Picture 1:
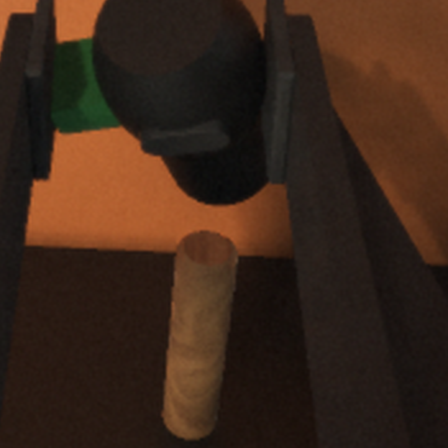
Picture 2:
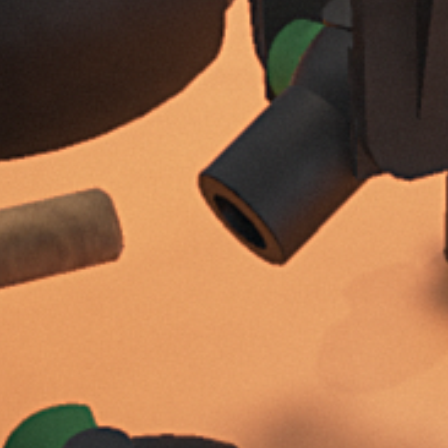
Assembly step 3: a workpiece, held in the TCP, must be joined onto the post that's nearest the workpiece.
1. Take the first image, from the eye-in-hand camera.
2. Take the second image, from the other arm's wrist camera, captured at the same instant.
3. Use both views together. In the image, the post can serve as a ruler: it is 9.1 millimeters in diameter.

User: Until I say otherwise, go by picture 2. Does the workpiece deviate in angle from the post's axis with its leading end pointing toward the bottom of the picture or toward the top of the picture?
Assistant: down
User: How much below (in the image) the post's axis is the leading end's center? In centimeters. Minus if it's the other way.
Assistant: +0.35
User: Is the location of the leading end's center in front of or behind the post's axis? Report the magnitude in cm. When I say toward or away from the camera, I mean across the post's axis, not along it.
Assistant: behind, 0.05 cm
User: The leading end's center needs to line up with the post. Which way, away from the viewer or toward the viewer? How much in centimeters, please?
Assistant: toward, 0.05 cm
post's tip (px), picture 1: (207, 247)
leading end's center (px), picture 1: (223, 154)
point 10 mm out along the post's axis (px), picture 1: (213, 198)
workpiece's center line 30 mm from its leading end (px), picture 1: (176, 54)
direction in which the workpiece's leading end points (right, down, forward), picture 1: [0.27, 0.49, 0.83]
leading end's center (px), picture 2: (239, 222)
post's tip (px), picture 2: (115, 222)
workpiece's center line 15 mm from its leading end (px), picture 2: (319, 142)
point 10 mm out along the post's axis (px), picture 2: (193, 203)
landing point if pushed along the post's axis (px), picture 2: (122, 250)
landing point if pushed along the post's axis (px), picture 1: (214, 231)
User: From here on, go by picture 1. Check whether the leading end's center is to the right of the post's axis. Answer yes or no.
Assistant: yes
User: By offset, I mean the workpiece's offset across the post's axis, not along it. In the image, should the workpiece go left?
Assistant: Yes
